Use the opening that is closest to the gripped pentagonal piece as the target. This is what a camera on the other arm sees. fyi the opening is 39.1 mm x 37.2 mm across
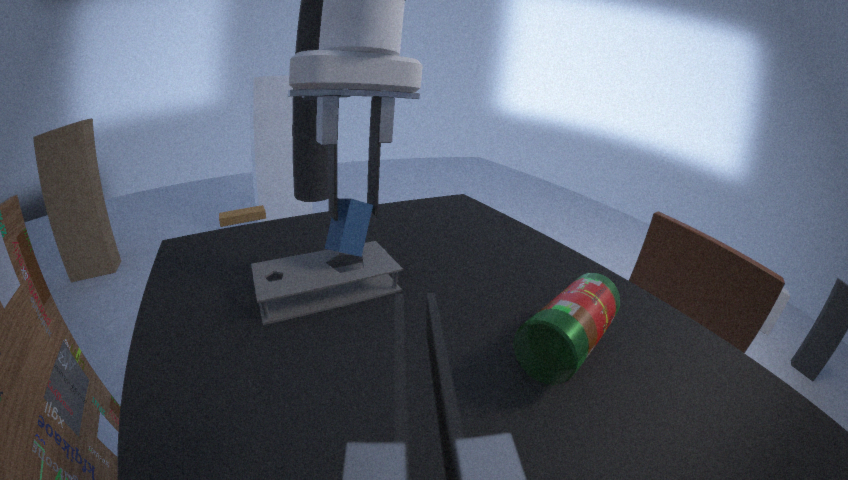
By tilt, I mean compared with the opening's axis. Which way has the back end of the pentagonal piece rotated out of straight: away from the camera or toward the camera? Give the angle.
Away from the camera, 29°

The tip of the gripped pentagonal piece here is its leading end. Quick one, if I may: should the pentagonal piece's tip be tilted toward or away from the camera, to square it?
Away

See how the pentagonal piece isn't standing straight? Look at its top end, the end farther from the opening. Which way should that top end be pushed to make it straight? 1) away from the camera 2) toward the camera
2

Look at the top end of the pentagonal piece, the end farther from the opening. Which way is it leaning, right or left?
Right
